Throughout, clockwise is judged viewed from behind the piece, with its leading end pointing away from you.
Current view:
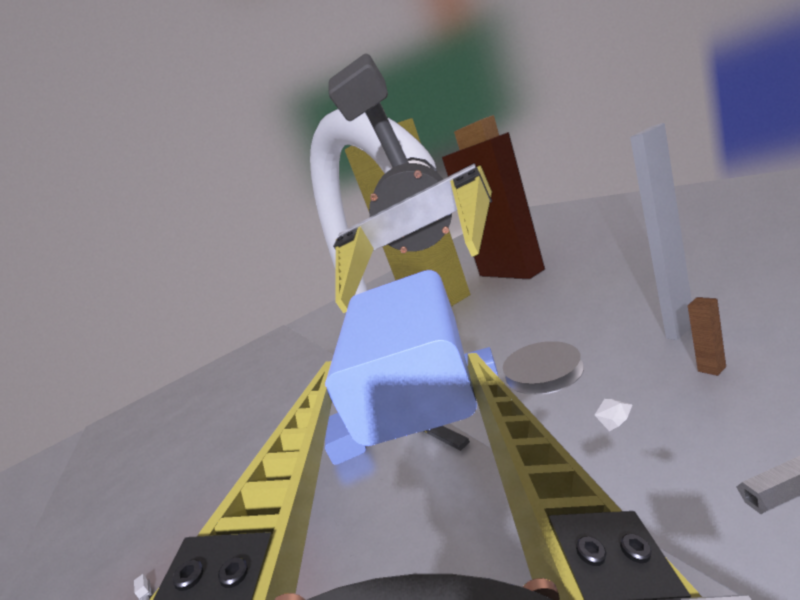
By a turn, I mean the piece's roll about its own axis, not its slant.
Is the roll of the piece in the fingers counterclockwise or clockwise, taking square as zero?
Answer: Counterclockwise
